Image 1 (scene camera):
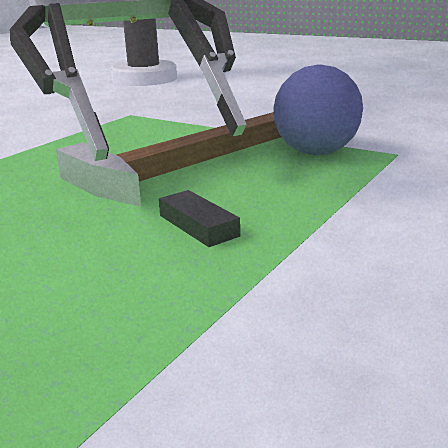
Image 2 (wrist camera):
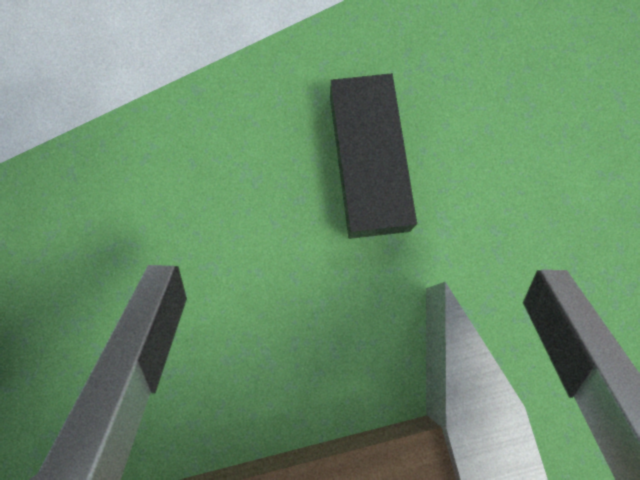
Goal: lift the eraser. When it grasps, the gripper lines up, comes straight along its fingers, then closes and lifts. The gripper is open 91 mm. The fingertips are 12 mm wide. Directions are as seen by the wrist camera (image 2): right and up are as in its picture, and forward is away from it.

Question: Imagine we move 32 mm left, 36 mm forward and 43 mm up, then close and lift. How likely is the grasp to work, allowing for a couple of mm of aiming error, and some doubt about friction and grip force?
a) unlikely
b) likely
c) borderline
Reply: a
